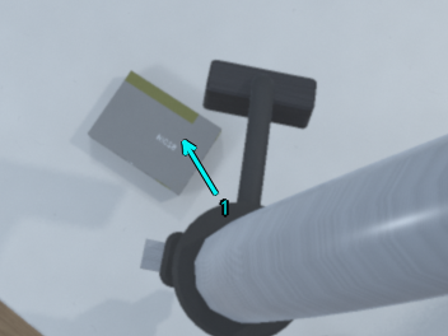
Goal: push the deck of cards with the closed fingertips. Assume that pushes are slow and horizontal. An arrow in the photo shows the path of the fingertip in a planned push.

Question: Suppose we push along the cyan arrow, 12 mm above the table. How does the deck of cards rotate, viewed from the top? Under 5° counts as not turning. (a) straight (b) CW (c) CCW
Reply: c

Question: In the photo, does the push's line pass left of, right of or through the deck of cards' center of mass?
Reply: Right of it

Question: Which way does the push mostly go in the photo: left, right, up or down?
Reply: up
